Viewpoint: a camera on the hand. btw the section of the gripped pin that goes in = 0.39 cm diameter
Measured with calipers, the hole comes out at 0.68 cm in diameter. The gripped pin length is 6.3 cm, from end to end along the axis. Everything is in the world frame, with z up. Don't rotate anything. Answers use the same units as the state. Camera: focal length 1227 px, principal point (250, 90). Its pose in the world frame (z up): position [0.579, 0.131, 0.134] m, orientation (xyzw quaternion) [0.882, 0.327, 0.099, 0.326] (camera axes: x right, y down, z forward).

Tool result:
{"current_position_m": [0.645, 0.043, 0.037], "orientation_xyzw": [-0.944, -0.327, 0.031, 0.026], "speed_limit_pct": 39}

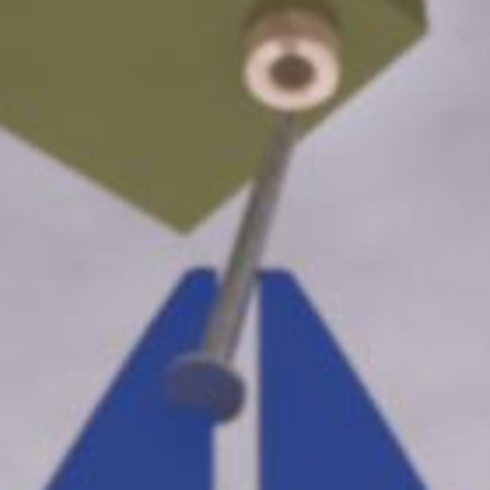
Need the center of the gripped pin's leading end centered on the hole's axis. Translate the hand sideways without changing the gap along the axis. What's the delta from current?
[-0.001, 0.002, 0.000]
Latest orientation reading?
[-0.944, -0.327, 0.031, 0.026]
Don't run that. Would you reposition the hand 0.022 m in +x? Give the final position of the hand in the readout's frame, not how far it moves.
[0.667, 0.043, 0.037]
